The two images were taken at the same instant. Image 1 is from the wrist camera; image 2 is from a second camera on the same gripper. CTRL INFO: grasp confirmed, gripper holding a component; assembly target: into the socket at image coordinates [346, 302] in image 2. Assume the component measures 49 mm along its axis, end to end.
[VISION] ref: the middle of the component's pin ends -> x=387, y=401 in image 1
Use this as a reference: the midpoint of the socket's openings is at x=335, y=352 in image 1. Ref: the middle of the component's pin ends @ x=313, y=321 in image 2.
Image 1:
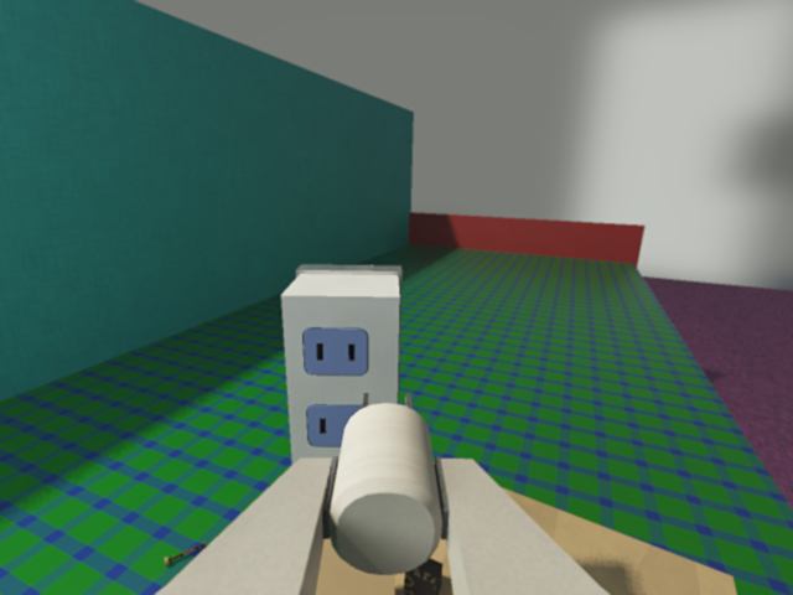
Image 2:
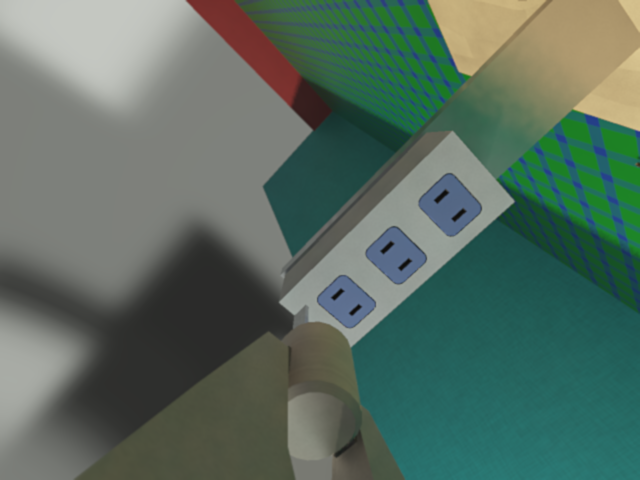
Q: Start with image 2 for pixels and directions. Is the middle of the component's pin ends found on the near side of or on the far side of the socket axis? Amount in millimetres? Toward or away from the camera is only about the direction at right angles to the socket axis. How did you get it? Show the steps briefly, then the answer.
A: Image 2: leading end at x=313, y=321, socket at x=346, y=302
Image 1: leading end at x=387, y=401, socket at x=335, y=352
Let g be the gap along the axis, d the offset away from image 2's camera, and s the offset to the right in image 2
s ≈ -14.9 mm
In image 2 it looks 4.6 mm out along the axis: 0.47 g + 0.88 d + 0.08 s = 4.6
In image 1 it looks 10.1 mm out along the axis: 0.43 g - 0.36 d + 0.83 s = 10.1
Solving: g = 39.9 mm, d = -14.7 mm
=> 14.7 mm to the near side

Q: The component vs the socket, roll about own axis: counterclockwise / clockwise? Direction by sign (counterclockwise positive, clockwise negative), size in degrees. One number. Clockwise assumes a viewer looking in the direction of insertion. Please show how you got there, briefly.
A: Across its leading end, its midline runs from x=300, y=309 to x=327, y=332
Matched to the socket, that would run from x=300, y=309 to x=327, y=332
So it's rolled about 0°
=> 0
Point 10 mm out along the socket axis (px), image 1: x=332, y=363
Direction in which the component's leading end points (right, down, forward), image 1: [-0.01, -0.29, 0.96]
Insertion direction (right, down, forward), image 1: [-0.01, -0.29, 0.96]
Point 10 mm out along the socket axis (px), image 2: x=348, y=312
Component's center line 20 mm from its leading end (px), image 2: x=313, y=353
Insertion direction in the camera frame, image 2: [-0.01, -0.29, 0.96]
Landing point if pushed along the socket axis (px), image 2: x=314, y=278
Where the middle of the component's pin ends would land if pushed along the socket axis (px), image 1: x=387, y=348
